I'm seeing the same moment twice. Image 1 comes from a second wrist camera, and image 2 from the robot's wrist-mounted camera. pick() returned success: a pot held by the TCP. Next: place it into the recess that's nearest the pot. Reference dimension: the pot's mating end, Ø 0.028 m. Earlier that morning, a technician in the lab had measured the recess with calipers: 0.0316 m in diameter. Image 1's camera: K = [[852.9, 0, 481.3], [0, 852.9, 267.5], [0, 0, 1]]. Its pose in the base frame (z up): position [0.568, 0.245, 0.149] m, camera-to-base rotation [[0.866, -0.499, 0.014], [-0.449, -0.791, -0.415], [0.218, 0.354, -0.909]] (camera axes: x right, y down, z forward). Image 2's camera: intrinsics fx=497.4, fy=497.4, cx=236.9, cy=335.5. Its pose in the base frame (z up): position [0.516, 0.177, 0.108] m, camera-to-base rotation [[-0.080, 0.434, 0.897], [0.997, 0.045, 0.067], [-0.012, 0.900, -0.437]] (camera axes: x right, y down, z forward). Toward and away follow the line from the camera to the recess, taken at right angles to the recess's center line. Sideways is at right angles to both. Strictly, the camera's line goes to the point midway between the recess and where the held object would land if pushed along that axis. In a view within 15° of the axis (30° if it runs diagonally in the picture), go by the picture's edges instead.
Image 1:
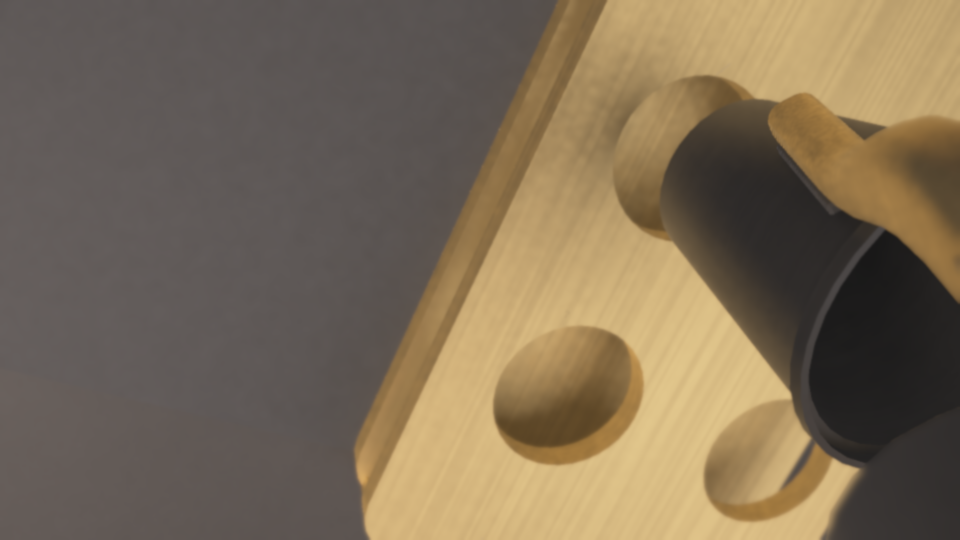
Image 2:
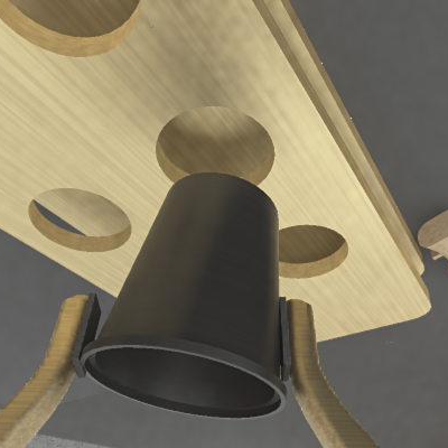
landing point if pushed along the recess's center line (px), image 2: [224, 153]
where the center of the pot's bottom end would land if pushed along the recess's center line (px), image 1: [683, 154]
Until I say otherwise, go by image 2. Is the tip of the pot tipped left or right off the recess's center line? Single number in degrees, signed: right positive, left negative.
9
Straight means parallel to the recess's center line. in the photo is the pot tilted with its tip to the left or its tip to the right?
right
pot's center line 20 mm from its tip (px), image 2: [206, 282]
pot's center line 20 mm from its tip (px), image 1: [815, 233]
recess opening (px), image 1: [693, 161]
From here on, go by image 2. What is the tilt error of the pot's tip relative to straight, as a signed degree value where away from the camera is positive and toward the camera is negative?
-2°
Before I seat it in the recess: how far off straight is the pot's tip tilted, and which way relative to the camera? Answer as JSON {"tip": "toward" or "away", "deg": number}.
{"tip": "toward", "deg": 2}
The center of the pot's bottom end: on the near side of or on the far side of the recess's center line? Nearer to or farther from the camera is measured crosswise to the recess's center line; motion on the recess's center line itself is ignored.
near side
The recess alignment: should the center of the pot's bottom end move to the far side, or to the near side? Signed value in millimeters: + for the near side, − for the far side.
-1.2
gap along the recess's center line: 19.7 mm
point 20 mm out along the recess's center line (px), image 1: [747, 190]
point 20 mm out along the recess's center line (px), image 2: [212, 216]
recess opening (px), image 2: [215, 156]
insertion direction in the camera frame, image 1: [-0.22, -0.35, 0.91]
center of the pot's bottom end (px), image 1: [736, 182]
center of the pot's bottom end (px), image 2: [222, 213]
